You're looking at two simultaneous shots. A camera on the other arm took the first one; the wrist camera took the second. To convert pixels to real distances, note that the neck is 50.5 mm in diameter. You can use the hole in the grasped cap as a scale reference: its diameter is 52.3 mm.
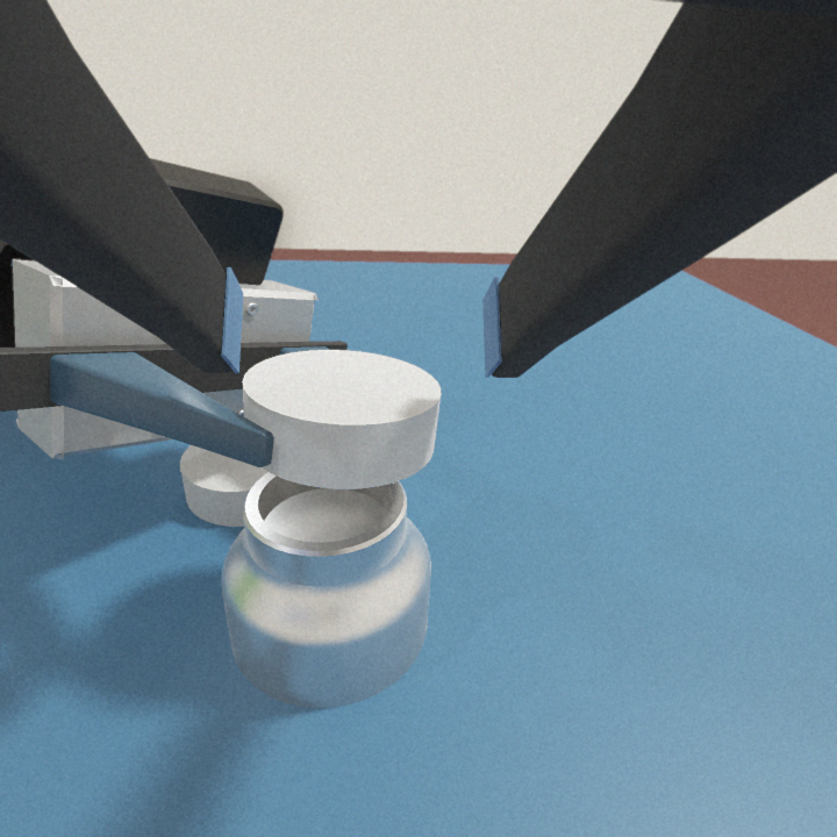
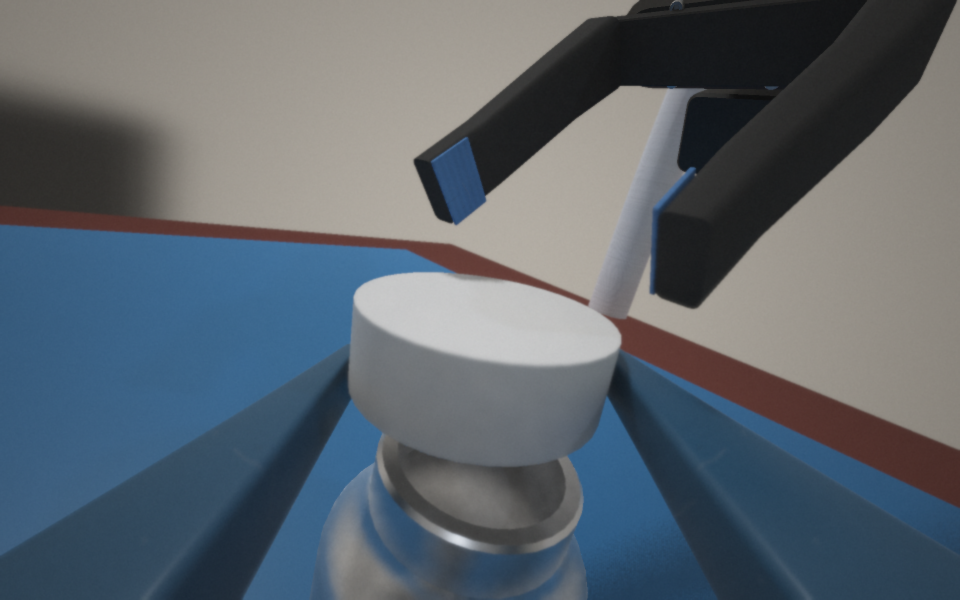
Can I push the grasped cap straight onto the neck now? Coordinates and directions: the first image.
No. Tilt the grasped cap's rear end 4 deg left and 3 deg toward the camera, pivoting on its bottom. Shift the grasped cap 0.5 cm left and 0.4 cm toward the camera. Then guide it straight on.

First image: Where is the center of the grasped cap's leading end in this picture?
[341, 439]

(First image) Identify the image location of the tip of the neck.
[326, 497]

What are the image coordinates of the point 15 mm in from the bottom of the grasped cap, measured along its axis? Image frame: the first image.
[343, 393]

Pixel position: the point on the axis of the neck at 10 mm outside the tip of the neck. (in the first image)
[325, 470]

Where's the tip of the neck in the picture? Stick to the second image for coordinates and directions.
[482, 456]

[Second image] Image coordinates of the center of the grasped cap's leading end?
[475, 382]

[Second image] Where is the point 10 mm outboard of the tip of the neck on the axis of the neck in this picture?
[493, 421]

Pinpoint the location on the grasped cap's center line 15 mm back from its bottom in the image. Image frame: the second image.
[485, 322]

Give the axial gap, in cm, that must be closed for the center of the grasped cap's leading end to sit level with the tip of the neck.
1.9 cm

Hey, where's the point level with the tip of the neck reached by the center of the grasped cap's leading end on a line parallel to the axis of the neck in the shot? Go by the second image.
[457, 449]

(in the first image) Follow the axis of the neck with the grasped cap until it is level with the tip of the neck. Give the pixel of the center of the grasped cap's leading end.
[342, 489]
